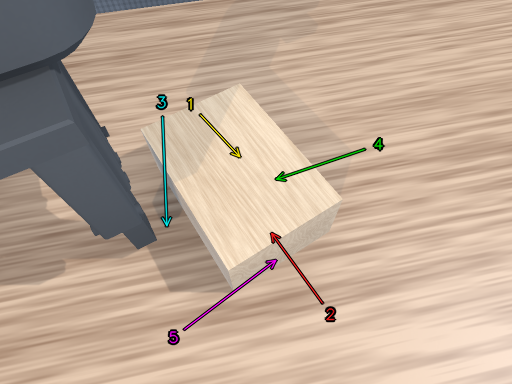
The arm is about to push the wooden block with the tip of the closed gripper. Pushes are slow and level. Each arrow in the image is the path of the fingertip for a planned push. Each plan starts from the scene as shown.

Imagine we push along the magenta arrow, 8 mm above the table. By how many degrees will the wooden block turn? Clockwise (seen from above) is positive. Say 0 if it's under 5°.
-25

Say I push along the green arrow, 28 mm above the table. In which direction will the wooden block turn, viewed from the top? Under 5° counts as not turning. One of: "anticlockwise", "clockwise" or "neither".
clockwise

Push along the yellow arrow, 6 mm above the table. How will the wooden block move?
It slides, and turns clockwise by about 10° (seen from above).
